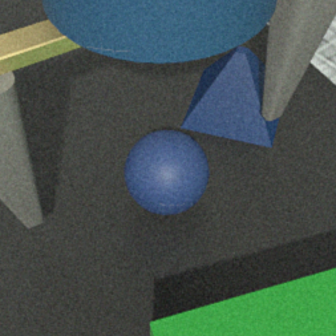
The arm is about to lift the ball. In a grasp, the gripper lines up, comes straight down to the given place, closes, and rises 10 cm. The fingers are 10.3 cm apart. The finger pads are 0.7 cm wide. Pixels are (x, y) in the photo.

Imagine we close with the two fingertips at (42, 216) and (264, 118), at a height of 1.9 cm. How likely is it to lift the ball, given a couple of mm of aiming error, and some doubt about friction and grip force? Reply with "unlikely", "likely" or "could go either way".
likely
